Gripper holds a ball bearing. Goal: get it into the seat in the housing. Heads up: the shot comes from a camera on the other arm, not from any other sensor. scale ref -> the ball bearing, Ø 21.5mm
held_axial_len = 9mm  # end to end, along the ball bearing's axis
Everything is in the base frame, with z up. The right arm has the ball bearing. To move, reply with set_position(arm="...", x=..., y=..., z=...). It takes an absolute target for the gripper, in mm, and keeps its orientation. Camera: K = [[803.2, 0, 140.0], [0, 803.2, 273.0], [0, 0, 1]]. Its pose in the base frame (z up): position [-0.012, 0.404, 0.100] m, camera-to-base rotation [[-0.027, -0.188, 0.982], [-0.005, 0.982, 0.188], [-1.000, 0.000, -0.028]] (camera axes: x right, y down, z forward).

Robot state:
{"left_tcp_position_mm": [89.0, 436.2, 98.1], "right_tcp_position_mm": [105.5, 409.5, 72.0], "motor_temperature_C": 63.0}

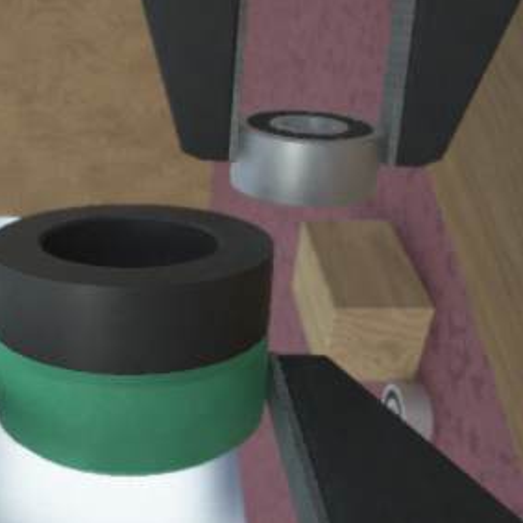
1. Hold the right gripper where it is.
set_position(arm="right", x=105.5, y=409.5, z=72.0)
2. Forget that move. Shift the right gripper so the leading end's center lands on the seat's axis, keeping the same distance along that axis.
set_position(arm="right", x=83.8, y=412.7, z=98.2)
